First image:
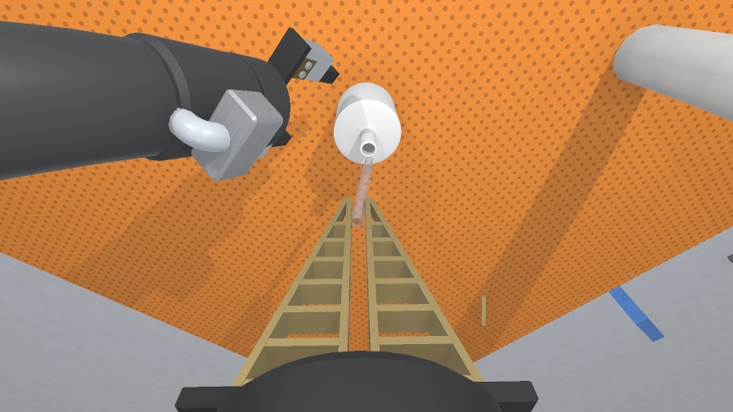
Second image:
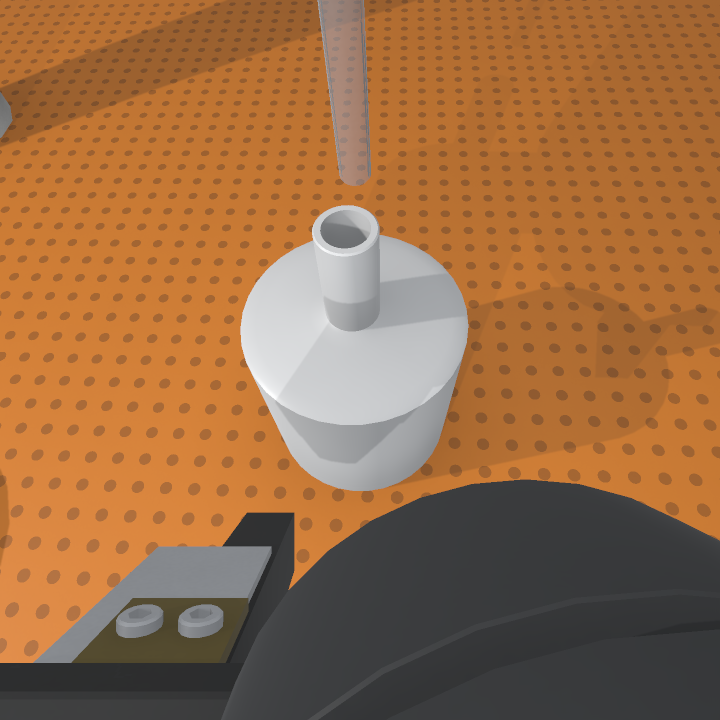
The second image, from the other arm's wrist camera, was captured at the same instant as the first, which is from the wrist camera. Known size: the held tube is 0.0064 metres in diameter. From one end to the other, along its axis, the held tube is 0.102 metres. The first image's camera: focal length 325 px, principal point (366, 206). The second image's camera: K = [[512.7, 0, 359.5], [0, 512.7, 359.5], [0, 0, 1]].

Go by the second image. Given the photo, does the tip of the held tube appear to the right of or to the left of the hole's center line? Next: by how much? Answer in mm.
3 mm right

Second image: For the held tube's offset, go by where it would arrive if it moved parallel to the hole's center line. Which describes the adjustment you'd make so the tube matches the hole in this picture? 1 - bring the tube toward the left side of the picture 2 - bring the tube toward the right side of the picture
1

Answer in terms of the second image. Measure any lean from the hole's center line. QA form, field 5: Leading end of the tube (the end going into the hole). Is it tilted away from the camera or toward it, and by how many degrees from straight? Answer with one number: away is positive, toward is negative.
8°

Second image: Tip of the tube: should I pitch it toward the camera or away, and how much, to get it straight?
Toward, 8°

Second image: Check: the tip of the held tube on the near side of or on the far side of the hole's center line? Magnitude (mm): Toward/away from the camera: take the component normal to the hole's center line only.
2 mm to the far side

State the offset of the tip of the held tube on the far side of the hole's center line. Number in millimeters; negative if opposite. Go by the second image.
2

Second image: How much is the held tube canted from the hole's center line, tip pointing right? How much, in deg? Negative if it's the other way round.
1

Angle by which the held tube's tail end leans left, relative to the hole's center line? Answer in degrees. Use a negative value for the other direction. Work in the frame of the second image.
1
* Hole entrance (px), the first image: (368, 149)
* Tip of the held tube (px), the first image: (369, 159)
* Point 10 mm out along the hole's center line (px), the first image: (368, 154)
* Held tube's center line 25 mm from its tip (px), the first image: (366, 171)
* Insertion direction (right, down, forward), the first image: [-0.02, -0.55, 0.83]
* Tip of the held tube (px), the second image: (355, 172)
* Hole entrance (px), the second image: (345, 228)
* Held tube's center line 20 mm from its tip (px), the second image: (348, 89)
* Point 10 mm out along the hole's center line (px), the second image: (342, 194)
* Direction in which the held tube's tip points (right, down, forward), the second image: [0.05, 0.35, 0.93]
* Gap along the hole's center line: 13 mm
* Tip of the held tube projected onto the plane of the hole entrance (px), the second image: (358, 220)
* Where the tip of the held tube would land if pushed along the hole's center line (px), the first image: (368, 153)

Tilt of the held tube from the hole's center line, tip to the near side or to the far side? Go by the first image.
Far side

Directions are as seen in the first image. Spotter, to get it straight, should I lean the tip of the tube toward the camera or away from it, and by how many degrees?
Toward the camera, 6°
